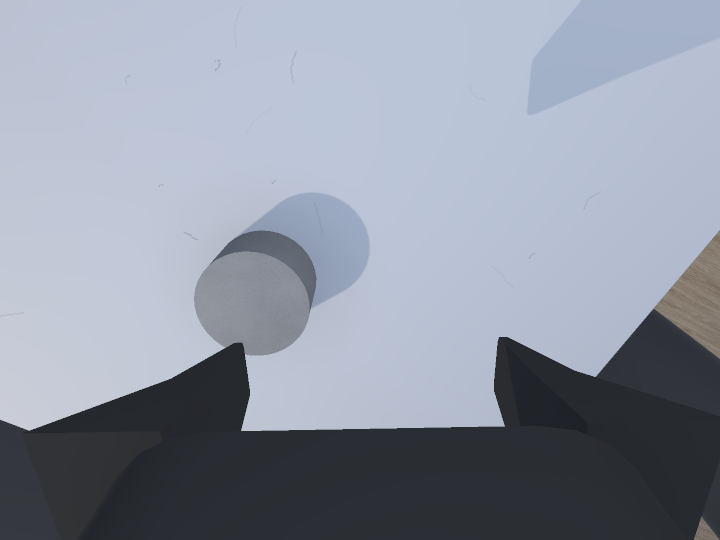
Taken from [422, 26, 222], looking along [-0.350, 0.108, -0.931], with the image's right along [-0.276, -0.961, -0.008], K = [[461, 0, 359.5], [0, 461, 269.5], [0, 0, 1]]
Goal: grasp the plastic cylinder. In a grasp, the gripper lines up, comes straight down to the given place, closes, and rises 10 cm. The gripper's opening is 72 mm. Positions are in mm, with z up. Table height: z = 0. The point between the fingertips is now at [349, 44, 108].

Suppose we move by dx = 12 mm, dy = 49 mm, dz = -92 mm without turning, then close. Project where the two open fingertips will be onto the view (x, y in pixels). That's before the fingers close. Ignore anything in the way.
[187, 263] and [337, 259]

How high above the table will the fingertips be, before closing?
16 mm

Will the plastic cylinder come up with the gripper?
Yes.

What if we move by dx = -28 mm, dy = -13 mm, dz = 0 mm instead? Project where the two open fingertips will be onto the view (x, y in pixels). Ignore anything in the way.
[319, 434] and [554, 429]

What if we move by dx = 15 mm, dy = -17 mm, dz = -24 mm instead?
[298, 276] and [521, 271]

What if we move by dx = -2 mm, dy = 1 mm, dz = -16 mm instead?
[256, 346] and [480, 341]

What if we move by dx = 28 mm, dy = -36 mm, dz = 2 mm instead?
[335, 251] and [617, 244]

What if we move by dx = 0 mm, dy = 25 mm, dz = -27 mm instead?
[197, 342] and [403, 337]

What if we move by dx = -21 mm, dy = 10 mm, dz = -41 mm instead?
[266, 358] and [450, 354]

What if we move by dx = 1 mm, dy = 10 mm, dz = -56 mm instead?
[254, 295] and [433, 290]
